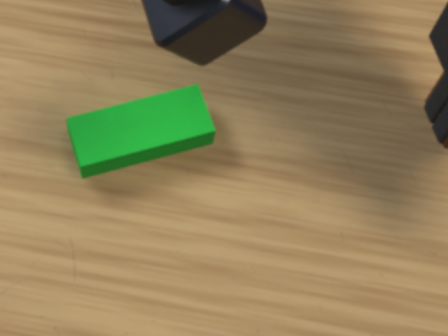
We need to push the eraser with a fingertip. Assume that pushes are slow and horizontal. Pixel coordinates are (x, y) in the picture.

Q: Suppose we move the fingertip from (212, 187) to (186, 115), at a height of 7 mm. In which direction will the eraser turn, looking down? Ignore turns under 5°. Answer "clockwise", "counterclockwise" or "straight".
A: counterclockwise

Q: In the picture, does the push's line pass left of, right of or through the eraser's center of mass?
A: Right of it

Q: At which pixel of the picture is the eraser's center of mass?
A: (140, 131)

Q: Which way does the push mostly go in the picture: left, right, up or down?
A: up
